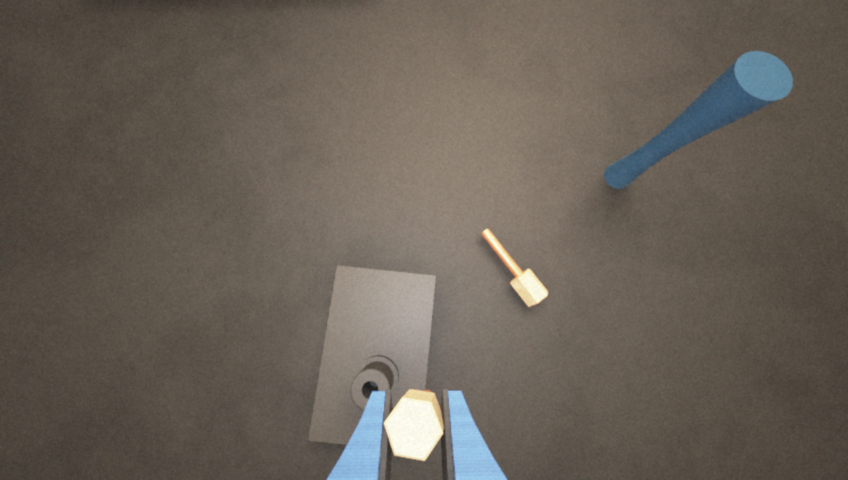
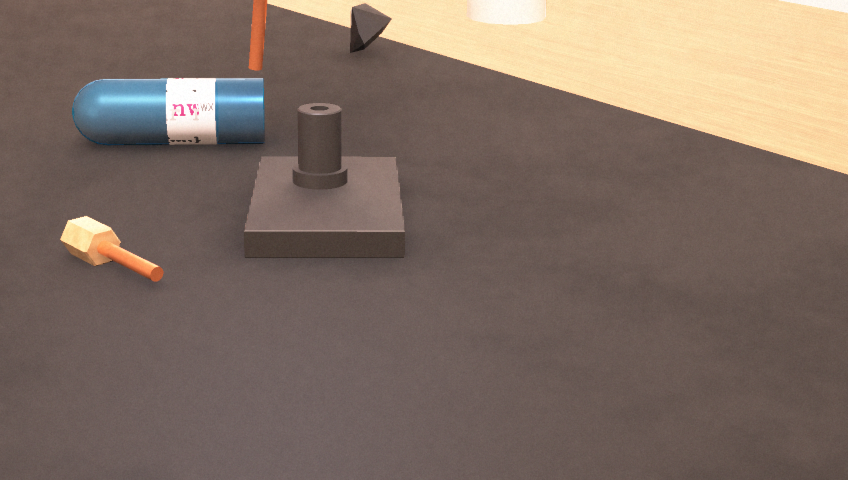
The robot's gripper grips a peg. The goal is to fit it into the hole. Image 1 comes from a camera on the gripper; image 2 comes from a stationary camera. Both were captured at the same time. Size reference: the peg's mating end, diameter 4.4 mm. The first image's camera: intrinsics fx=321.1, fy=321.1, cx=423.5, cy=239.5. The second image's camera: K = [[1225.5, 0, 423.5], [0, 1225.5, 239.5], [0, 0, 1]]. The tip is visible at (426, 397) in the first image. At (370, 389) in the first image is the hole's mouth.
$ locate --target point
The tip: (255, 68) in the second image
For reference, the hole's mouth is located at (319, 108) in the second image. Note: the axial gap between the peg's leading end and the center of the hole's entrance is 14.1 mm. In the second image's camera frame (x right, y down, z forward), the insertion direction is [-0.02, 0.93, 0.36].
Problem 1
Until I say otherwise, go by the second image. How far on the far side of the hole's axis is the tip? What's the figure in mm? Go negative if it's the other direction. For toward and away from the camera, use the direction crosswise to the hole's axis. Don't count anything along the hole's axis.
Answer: -1.7

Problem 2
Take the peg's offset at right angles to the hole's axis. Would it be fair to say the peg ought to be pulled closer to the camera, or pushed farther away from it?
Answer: pushed

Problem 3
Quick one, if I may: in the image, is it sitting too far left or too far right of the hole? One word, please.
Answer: left

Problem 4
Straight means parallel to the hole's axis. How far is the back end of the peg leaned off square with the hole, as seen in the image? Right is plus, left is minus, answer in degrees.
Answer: 5.7°

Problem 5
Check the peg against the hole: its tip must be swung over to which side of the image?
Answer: Right

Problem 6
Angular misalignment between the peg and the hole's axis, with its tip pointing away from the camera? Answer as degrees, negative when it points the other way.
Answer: 4.9
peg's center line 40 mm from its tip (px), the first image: (414, 425)
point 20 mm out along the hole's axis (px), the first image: (360, 404)
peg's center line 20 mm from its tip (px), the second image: (259, 8)
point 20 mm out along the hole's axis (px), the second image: (319, 49)
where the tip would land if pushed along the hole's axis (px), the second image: (256, 109)
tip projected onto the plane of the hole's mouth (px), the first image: (425, 387)
